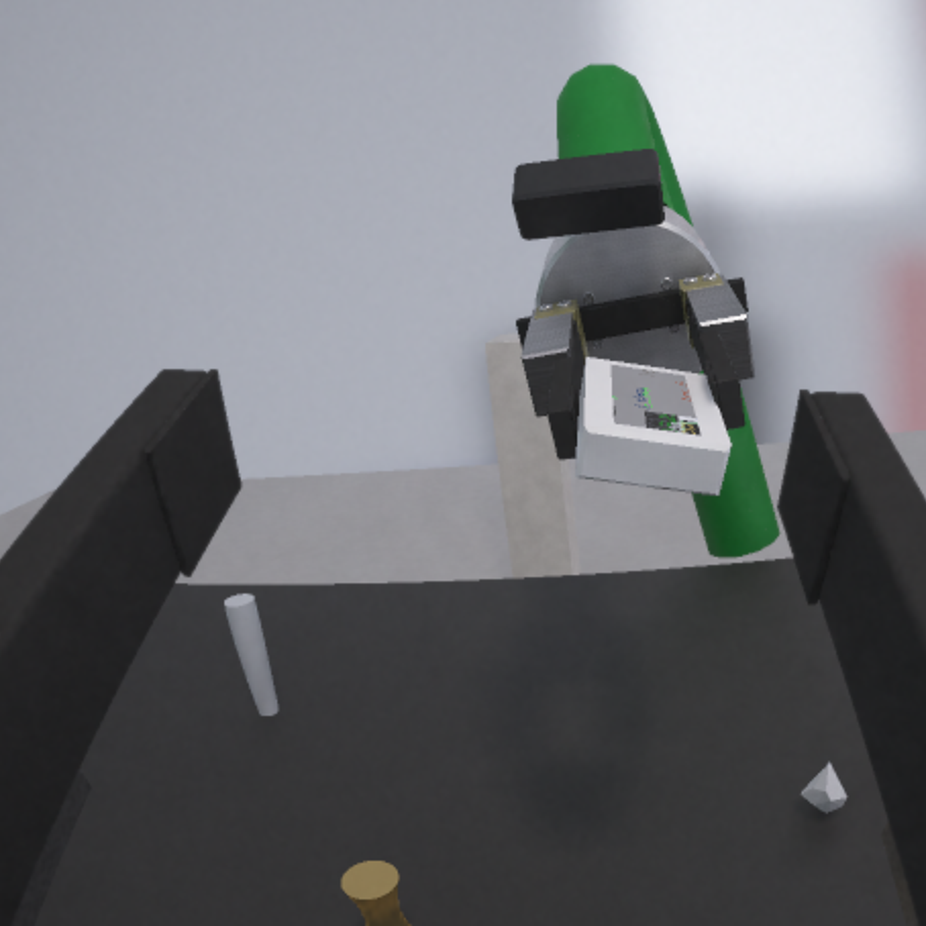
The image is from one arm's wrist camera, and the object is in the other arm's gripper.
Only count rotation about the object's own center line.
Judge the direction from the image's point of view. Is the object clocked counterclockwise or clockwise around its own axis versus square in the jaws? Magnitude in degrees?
20 degrees clockwise
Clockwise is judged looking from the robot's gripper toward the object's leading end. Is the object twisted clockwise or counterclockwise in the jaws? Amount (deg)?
20 degrees counterclockwise
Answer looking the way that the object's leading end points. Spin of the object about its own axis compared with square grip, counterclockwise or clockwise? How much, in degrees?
20 degrees counterclockwise
